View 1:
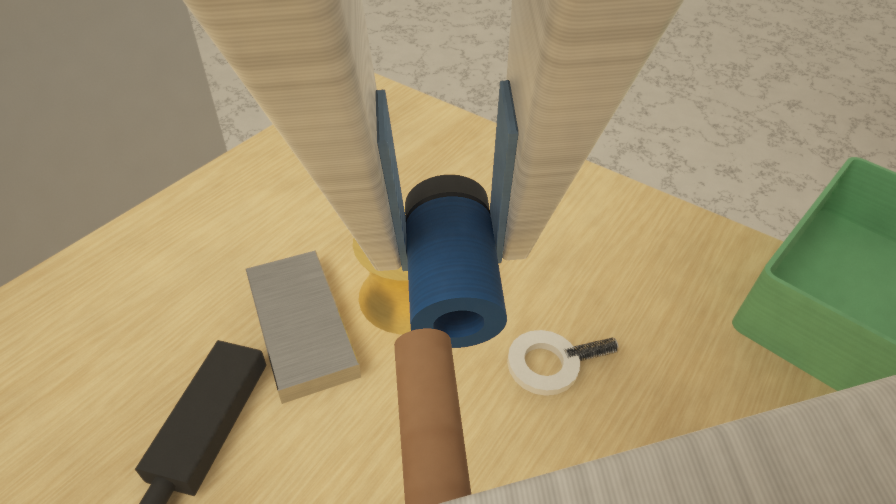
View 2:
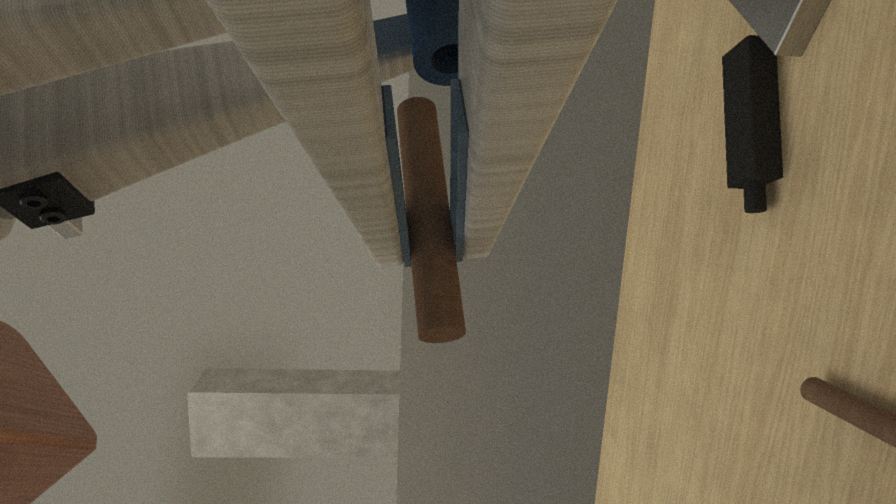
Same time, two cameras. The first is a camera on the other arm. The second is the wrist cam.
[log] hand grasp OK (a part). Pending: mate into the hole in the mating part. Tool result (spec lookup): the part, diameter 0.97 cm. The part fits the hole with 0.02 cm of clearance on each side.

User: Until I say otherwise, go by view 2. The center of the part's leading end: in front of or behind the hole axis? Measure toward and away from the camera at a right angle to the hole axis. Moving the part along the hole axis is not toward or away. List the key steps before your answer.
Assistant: View 2: tip at (416, 110), hole at (451, 59)
View 1: tip at (422, 343), hole at (458, 324)
Let g be the gap along the axis, d the offset away from view 2's camera, and s the offset to the right in view 2
s ≈ -10.2 mm
In view 2 it looks 10.3 mm out along the axis: 0.73 g + 0.68 d + 0.03 s = 10.3
In view 1 it looks -6.5 mm across the axis (right is positive): -1.0 d + 0.04 s = -6.5
Solving: g = 8.9 mm, d = 6.1 mm
So: Behind
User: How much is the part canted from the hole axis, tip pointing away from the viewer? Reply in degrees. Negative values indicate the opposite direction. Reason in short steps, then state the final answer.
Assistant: Tip at (416, 110)
50 mm back along its center line: (437, 297)
If it were straight, that would be at (439, 300)
The difference has a component of 3.3 px toward the viewer
At about 1.73 px/mm, that's 3.3 / 1.73 = 1.9 mm
Its tail end leans asin(1.9 / 50) = 2° that way, so its tip points away from the viewer
So: 2
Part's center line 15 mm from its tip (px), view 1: (431, 428)
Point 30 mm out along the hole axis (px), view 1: (475, 484)
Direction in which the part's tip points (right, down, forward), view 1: [-0.11, -0.78, 0.61]
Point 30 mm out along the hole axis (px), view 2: (468, 162)
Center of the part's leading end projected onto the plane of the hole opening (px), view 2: (413, 82)
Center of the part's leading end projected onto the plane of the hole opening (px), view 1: (419, 299)
